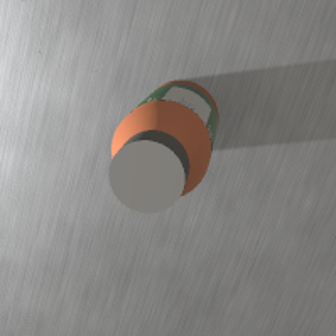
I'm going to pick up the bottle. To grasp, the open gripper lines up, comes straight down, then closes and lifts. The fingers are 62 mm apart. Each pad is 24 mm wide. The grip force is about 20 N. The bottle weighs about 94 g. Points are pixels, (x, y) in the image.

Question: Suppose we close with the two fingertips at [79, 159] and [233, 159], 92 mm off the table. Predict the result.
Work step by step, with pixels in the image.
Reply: Way in: clear.
The fingers overlap it by 21 mm from their tips.
Width at the pads: 28 mm
Once gripped, the pads press on it head-on.
Weight: about 94 g
Center of mass: [169, 137], 1 mm horizontally from the middle of where it's gripped
The pads can hold that.
Answer: It's held firmly, and lifts cleanly.
